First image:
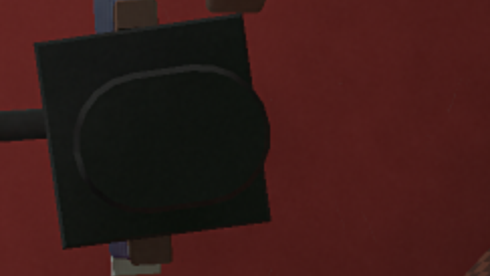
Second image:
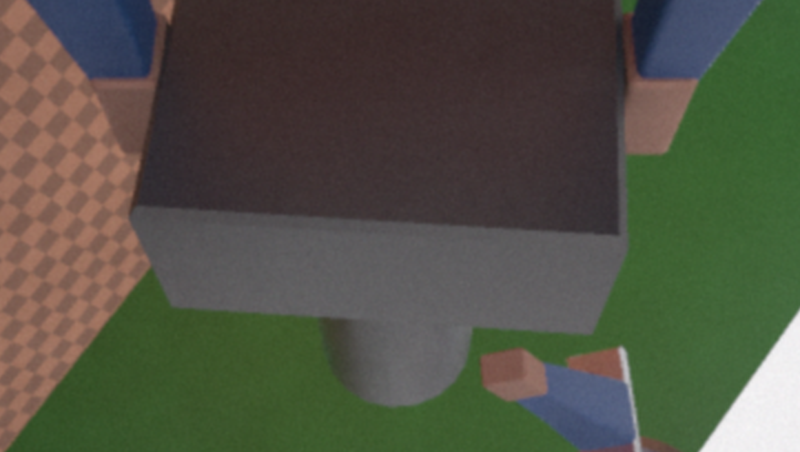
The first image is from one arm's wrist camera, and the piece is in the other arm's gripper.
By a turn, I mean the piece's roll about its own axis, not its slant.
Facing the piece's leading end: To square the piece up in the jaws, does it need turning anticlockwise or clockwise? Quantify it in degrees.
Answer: 4 deg clockwise
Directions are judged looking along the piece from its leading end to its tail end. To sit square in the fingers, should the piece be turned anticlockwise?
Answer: no
